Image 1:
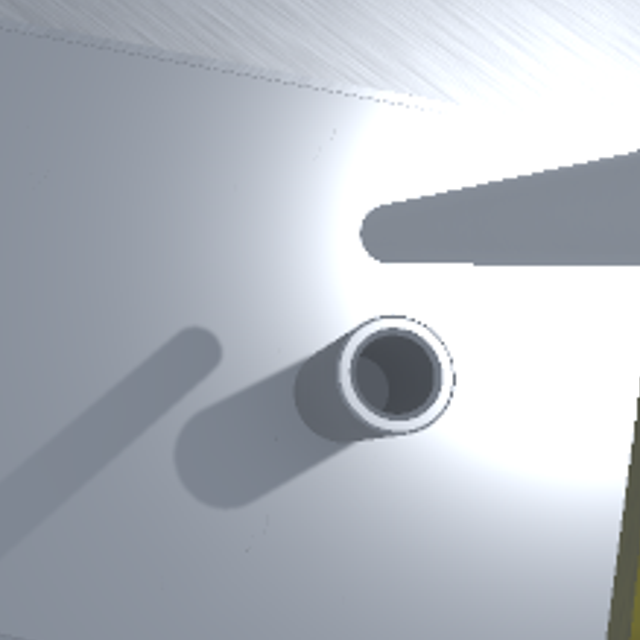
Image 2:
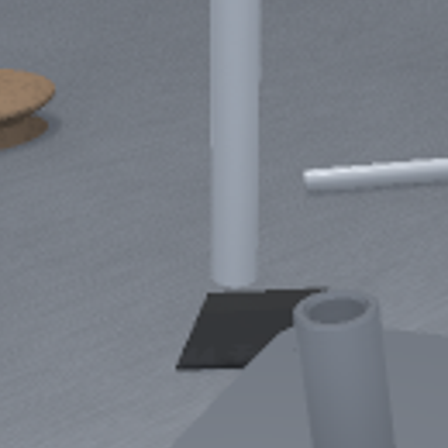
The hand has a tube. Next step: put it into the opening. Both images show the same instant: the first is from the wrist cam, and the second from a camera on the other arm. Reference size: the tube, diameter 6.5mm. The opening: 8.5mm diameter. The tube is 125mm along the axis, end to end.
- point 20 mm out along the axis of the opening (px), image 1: (437, 358)
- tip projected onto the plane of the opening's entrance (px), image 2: (240, 309)
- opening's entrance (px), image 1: (396, 373)
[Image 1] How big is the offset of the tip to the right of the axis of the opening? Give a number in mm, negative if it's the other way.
-0.8
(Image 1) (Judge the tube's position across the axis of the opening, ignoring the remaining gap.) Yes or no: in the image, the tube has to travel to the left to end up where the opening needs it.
No
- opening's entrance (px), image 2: (336, 307)
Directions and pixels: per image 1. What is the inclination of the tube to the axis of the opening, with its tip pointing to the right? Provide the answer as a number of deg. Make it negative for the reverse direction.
-1
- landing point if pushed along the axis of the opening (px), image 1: (381, 242)
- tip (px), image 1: (390, 233)
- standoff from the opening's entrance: 5.4 mm
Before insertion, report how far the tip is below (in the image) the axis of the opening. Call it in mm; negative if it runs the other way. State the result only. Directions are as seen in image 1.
-14.3
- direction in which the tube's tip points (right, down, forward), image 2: [-0.10, 0.87, 0.48]
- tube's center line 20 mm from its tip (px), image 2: (234, 149)
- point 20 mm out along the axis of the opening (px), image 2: (319, 181)
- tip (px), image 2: (234, 276)
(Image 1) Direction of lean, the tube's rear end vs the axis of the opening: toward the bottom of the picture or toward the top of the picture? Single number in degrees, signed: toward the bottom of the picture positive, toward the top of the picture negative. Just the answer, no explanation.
9
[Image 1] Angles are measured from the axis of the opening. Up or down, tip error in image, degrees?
Up 9°
